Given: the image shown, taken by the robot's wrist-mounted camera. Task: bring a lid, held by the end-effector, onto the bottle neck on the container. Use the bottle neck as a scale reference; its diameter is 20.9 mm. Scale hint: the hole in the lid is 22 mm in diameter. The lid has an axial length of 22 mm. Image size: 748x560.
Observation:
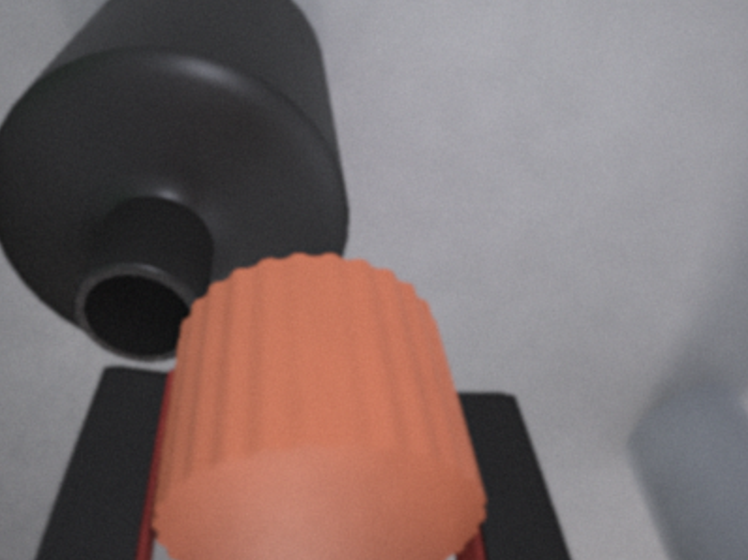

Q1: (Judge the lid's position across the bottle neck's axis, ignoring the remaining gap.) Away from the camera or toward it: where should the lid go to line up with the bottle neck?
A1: Away from it
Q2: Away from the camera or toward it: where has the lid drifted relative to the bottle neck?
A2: Toward it
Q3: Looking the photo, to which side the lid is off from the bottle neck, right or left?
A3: Right
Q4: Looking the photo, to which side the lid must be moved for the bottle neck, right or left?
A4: Left
